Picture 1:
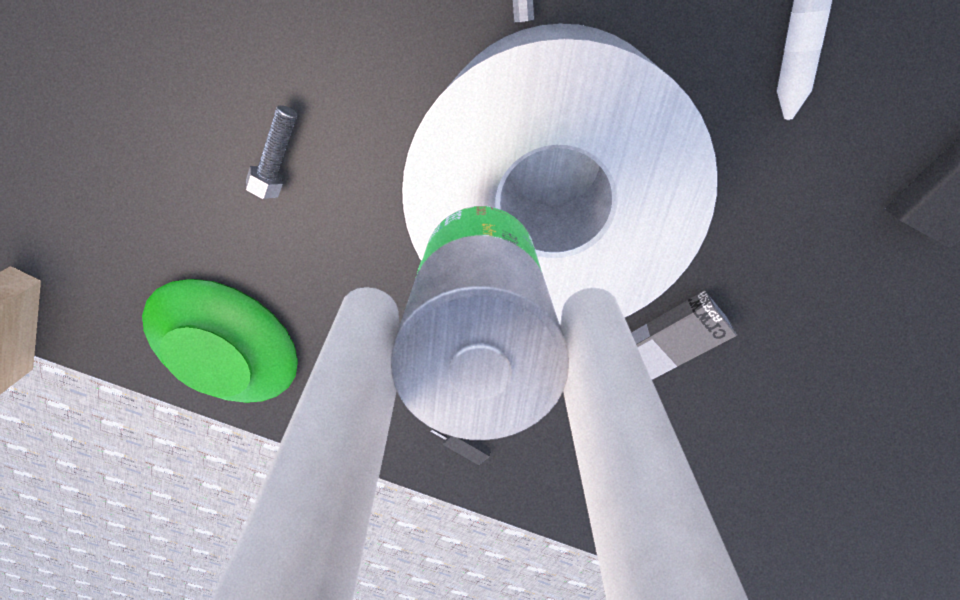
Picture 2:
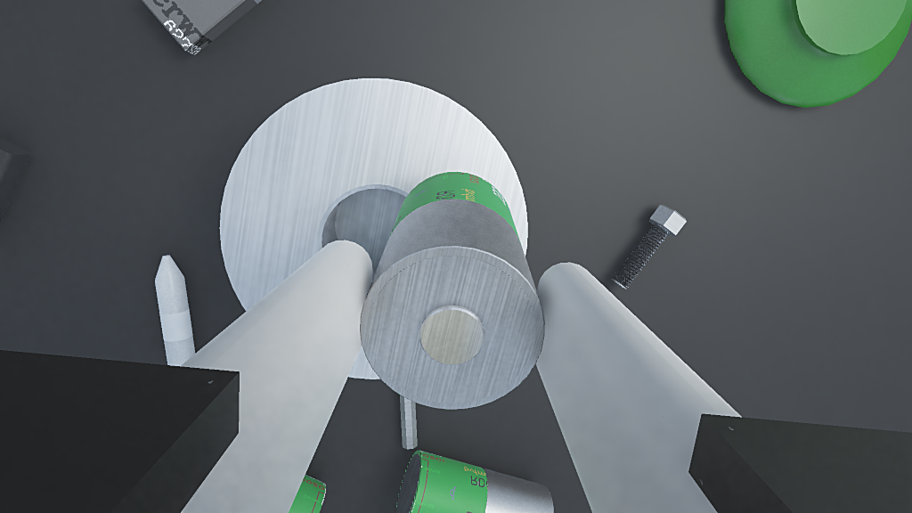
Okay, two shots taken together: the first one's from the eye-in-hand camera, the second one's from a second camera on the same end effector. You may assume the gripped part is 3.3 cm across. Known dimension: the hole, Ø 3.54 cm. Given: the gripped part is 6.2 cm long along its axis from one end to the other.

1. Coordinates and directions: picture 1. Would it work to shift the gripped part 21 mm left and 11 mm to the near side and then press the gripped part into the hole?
Not yet. That move goes the wrong way. Tilt the gripped part's back end 6 degrees left and 10 degrees to the far side, pivoting on its leading end. Move the gripped part 21 mm right and 11 mm to the near side. Then slide it straight in.
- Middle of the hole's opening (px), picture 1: (555, 205)
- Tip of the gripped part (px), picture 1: (480, 260)
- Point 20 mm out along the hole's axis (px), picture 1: (556, 233)
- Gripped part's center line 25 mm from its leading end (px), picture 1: (480, 293)
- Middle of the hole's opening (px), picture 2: (377, 244)
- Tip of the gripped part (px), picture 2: (455, 228)
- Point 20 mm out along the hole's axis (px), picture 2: (375, 256)
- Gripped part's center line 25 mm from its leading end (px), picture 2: (454, 260)
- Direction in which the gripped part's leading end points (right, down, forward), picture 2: [0.01, -0.36, 0.93]
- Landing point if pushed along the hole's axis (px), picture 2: (447, 219)
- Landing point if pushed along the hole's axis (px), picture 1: (486, 230)
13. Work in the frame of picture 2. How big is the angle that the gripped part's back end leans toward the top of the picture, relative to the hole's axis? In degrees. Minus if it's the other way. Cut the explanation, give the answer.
-9
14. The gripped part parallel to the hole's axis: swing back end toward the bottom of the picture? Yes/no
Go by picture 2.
No
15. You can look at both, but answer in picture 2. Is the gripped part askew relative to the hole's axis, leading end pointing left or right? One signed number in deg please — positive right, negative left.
7
